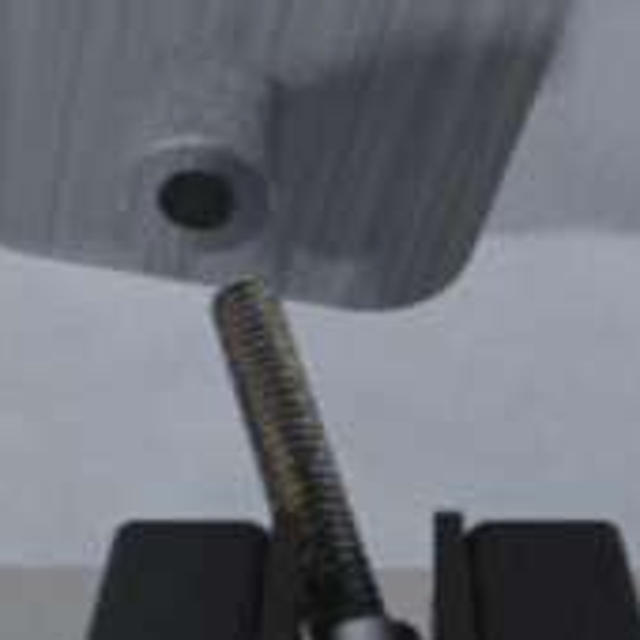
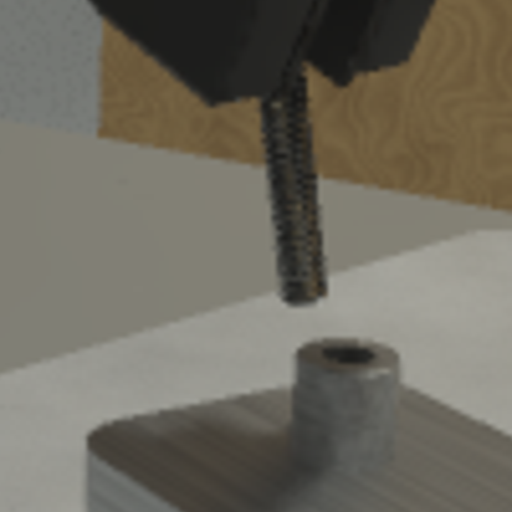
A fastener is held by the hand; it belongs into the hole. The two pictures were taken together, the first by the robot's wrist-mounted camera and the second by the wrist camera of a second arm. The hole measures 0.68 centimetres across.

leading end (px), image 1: (243, 299)
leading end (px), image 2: (304, 296)
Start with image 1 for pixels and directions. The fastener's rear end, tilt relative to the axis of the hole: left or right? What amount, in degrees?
15° right
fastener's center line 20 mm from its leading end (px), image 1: (300, 477)
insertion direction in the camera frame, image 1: [0.00, -0.72, 0.69]
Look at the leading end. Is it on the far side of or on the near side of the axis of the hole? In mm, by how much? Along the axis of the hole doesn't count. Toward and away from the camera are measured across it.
4.0 mm to the far side
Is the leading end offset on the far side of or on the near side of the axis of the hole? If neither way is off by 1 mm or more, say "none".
far side
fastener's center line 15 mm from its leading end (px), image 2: (292, 187)
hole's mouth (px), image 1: (196, 200)
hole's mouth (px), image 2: (349, 354)
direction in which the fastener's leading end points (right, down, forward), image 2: [0.14, 0.81, 0.57]
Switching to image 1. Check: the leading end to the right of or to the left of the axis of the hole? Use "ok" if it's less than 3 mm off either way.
right
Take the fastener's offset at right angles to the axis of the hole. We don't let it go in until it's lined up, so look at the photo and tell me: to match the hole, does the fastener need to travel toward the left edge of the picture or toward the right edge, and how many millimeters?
Toward the left edge, 4.5 mm
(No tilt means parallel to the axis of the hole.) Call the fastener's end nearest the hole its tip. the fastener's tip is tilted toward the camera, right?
no
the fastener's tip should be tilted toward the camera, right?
yes
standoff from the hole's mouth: 7.2 mm
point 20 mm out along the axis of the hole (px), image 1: (178, 376)
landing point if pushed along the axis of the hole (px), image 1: (247, 240)
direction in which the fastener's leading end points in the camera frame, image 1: [-0.26, -0.68, 0.68]
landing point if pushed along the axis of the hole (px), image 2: (300, 352)
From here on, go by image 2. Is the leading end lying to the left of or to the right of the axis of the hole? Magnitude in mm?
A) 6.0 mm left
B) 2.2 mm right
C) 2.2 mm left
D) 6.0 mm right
A
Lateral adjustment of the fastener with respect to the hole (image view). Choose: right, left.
Right
